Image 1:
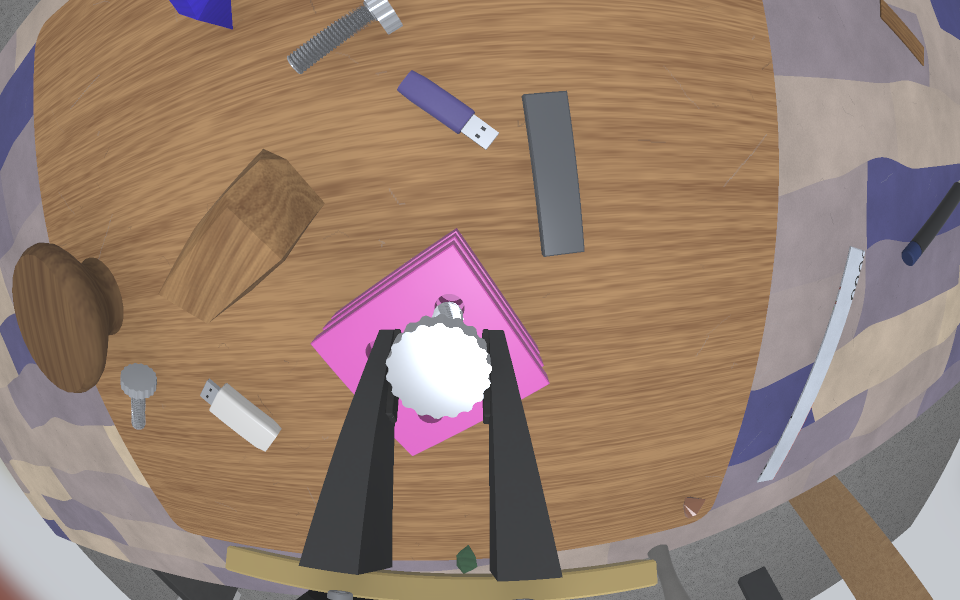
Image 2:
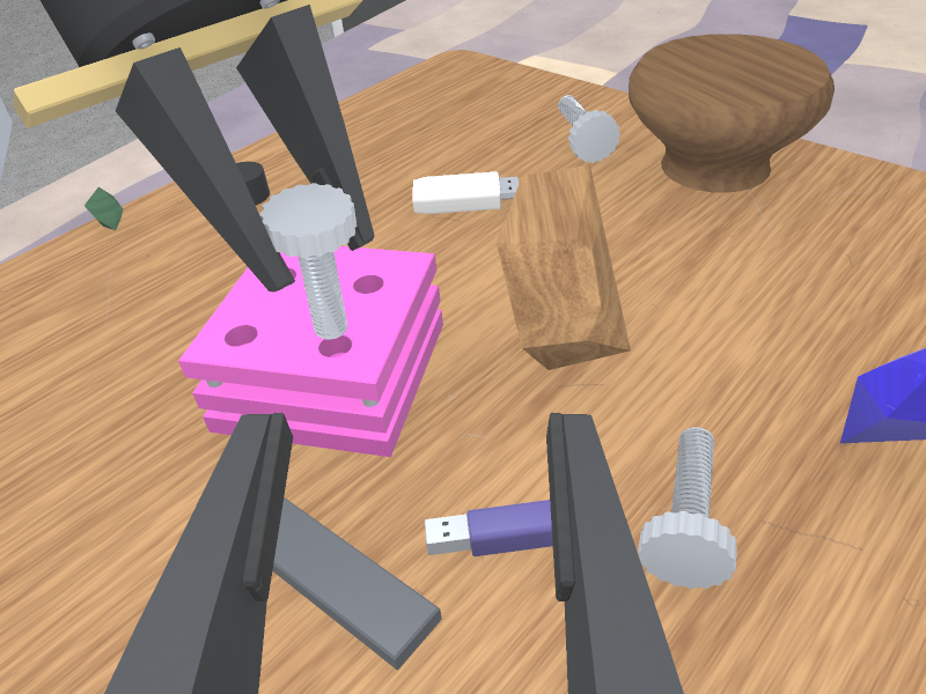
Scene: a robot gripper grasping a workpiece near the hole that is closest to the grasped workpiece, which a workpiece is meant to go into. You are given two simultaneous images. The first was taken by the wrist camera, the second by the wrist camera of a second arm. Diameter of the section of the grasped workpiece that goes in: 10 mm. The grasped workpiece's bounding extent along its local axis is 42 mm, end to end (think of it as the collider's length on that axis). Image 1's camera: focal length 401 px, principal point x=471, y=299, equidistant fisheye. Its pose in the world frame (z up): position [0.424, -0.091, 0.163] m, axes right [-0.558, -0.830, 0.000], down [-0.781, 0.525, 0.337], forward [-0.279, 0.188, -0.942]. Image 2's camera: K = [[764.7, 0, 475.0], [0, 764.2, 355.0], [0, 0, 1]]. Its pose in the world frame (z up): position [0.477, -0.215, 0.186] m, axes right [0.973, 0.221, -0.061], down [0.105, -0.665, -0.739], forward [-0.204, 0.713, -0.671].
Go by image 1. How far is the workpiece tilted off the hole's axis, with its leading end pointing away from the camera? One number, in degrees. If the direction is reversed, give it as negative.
4
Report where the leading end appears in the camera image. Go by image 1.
x=448, y=315
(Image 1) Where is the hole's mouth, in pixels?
x=449, y=308
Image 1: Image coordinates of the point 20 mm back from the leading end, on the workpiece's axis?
x=444, y=338
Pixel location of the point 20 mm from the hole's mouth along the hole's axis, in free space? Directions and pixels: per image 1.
x=445, y=332
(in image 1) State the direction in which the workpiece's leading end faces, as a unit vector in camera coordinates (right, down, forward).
[0.00, -0.27, 0.96]
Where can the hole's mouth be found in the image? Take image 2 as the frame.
x=335, y=346
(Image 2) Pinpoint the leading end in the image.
x=331, y=328
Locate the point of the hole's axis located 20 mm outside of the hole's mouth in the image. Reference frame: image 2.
x=322, y=293
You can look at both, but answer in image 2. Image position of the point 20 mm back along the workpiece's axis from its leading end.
x=320, y=276
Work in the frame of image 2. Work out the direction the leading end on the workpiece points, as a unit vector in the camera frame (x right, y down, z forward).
[0.01, 0.70, 0.71]
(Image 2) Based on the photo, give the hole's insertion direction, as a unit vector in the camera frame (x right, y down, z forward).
[0.06, 0.74, 0.67]
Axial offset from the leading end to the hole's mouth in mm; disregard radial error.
6.8 mm
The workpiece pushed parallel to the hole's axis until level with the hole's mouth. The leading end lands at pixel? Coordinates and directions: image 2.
x=335, y=345
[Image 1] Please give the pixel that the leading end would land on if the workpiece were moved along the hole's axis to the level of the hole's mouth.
x=449, y=308
